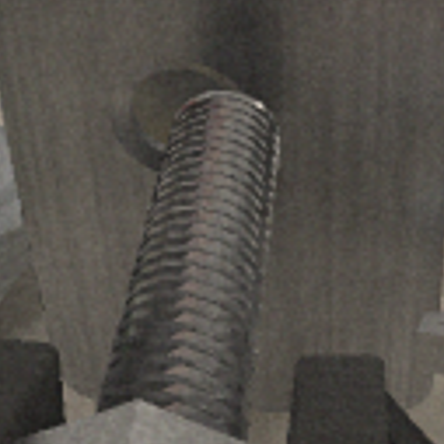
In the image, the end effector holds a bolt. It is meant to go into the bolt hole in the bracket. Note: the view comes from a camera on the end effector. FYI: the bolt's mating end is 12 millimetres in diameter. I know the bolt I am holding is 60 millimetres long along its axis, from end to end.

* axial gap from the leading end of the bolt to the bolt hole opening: 4 mm
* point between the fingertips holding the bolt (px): (178,395)
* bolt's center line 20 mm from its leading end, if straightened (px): (205,261)
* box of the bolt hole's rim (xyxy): [126, 75, 235, 164]
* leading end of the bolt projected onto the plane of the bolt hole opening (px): (230,112)
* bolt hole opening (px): (180,121)

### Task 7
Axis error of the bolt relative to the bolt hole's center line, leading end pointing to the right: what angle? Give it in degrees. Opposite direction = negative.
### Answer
+1
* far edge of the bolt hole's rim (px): (173,162)
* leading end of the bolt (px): (226,134)

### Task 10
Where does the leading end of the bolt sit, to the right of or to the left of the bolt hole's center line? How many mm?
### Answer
5 mm right

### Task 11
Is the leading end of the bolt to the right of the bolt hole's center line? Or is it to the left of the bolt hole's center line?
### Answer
right

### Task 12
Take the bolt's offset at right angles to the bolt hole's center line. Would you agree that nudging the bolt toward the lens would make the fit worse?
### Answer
Yes

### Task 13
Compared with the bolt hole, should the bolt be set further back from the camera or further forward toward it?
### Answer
Further back

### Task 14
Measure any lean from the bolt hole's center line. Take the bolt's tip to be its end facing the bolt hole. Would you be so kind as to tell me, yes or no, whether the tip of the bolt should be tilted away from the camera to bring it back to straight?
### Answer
No

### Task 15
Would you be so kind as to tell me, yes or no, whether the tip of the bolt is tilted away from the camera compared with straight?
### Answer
Yes
